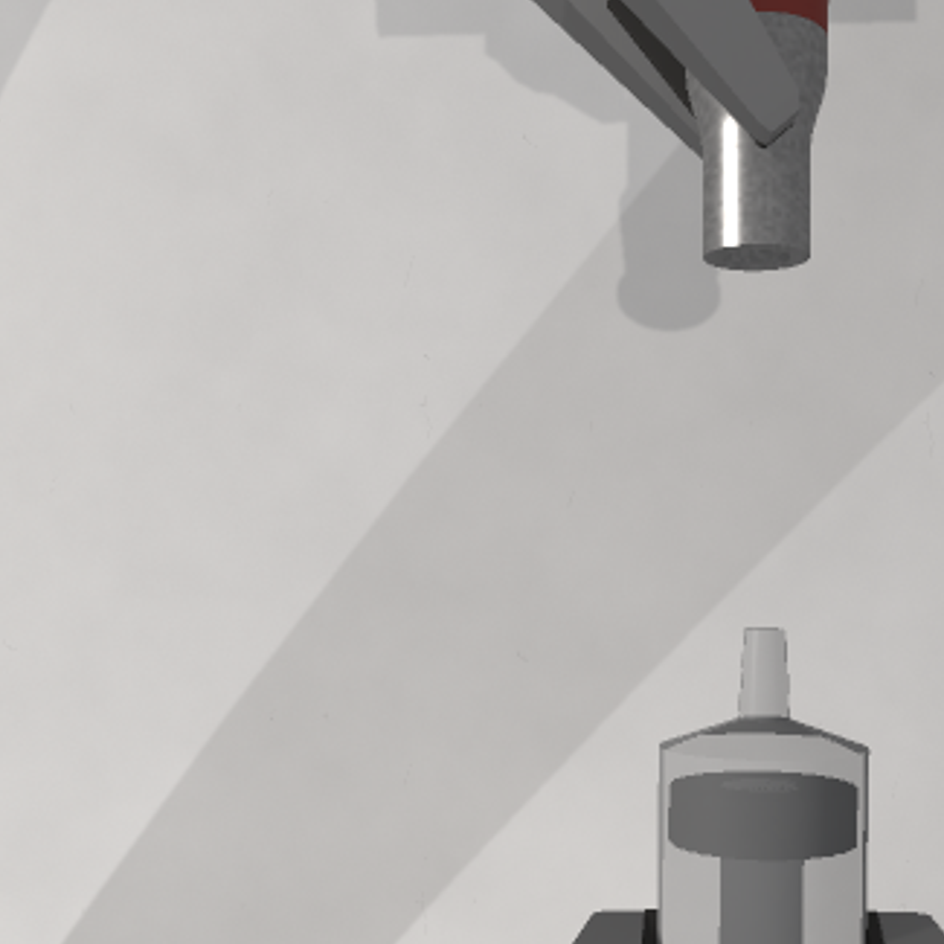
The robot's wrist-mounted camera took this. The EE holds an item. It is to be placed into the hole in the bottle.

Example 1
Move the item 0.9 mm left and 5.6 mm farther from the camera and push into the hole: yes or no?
No. That move goes the wrong way. Move the item 0.9 mm left and 5.6 mm closer to the camera. Then guide it straight in.

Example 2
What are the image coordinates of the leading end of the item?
(765, 628)

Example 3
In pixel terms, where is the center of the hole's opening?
(756, 257)

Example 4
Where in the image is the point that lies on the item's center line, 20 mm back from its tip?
(762, 813)

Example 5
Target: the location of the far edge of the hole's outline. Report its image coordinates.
(756, 266)

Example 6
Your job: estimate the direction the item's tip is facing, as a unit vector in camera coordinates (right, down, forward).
[0.01, -1.00, -0.04]

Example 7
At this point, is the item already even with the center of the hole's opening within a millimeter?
No

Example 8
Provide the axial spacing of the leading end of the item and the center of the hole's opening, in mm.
37.9

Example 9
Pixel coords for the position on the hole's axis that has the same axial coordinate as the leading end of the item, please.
(756, 630)

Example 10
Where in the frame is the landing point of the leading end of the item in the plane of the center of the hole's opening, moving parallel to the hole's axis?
(765, 271)
